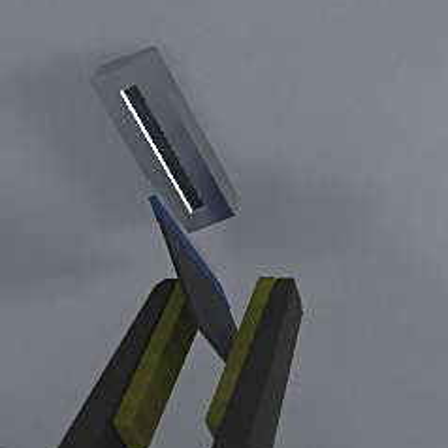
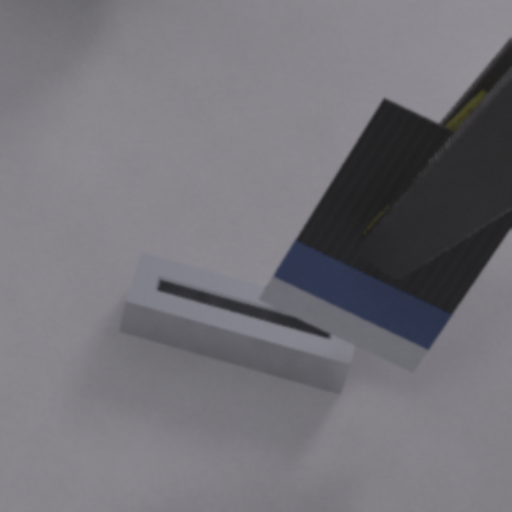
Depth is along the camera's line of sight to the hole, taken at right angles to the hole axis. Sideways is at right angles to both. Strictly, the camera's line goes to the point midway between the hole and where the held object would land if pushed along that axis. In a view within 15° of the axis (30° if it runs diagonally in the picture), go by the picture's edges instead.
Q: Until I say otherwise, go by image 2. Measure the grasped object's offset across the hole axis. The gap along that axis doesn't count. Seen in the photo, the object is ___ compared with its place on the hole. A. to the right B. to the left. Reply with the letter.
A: A

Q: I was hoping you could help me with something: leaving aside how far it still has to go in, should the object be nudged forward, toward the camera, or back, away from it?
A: back

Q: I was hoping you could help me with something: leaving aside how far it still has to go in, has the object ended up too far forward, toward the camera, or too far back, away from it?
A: forward

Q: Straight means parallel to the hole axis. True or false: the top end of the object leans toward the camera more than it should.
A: False

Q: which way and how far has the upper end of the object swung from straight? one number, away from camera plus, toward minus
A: +16°

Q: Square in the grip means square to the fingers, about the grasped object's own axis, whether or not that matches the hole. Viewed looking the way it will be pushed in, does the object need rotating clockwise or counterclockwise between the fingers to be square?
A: clockwise

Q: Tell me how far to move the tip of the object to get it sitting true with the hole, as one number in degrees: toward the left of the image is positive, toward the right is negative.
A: -13°

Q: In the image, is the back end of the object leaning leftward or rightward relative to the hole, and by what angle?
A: Rightward, 13°

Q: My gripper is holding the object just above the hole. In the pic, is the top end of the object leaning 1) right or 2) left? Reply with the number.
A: 1
